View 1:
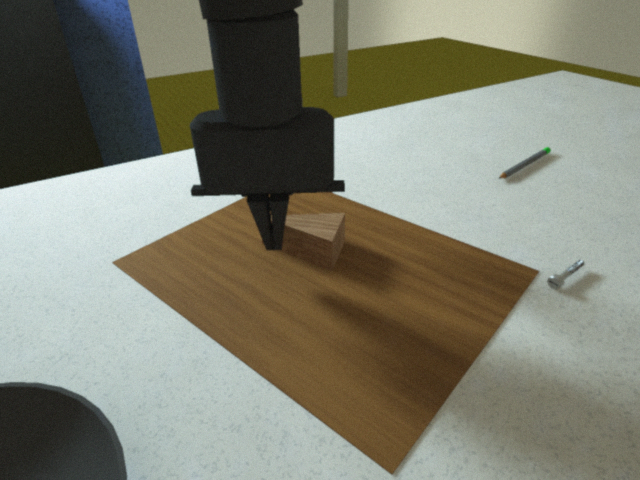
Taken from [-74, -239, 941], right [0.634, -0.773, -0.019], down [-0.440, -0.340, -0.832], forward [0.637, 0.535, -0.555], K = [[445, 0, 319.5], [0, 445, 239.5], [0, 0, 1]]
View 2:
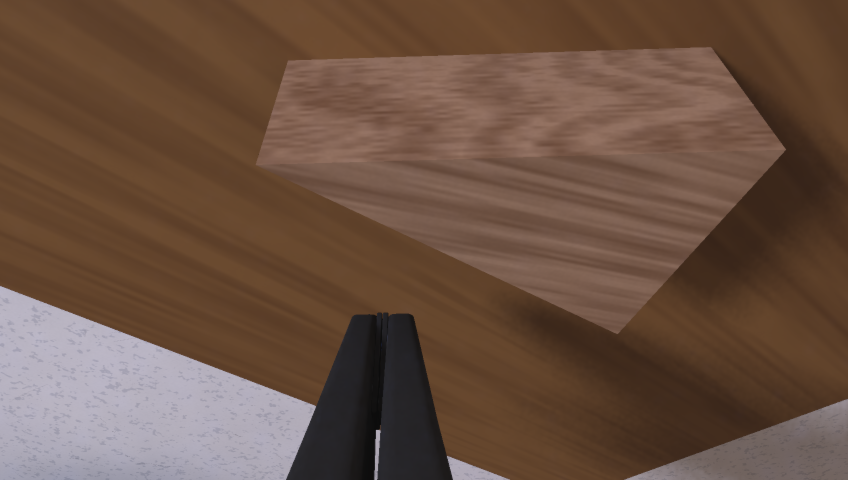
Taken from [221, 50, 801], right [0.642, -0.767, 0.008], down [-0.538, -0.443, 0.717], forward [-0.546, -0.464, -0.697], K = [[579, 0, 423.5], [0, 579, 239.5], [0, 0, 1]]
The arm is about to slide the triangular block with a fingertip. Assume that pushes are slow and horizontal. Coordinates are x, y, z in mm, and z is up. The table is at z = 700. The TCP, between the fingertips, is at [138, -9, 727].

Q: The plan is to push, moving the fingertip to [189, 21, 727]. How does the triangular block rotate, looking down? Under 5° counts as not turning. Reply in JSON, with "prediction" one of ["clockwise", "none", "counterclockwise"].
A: {"prediction": "clockwise"}

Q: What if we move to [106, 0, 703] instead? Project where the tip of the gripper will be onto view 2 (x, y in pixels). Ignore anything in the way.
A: [285, 291]

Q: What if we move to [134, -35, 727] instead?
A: [459, 370]

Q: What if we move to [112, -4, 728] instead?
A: [299, 366]

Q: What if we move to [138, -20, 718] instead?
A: [420, 308]
